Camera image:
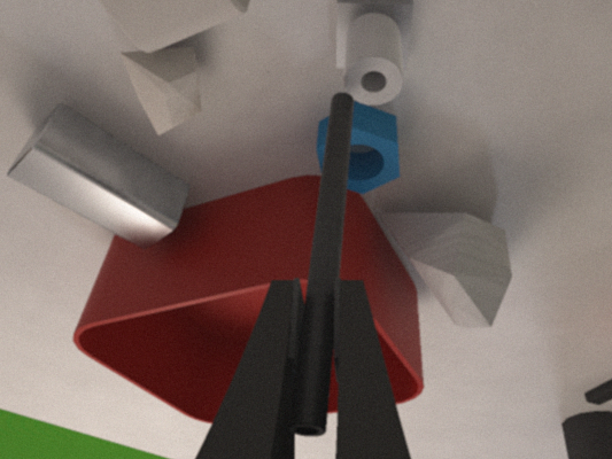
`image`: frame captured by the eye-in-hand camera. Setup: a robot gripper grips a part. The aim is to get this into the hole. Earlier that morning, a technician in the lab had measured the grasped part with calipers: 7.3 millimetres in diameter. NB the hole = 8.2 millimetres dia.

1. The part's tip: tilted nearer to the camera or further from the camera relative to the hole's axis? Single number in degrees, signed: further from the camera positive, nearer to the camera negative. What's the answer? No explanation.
-1

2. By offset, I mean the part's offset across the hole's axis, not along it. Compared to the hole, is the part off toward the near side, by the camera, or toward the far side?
Toward the far side, 4.8 mm.

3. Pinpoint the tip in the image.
(342, 101)

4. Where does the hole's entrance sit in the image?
(373, 82)

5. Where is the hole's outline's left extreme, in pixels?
(360, 81)

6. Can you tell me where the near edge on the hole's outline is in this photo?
(374, 71)

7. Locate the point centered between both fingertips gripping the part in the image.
(319, 292)

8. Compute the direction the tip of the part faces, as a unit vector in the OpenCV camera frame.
[0.07, -0.74, 0.67]

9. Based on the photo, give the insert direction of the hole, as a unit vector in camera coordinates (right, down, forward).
[0.04, -0.73, 0.68]

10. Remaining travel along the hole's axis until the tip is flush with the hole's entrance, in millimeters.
3.9 mm

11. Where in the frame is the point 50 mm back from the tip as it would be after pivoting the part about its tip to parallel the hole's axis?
(336, 223)

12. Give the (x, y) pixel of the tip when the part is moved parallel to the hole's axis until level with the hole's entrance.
(343, 93)

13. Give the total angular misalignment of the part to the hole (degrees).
2 degrees
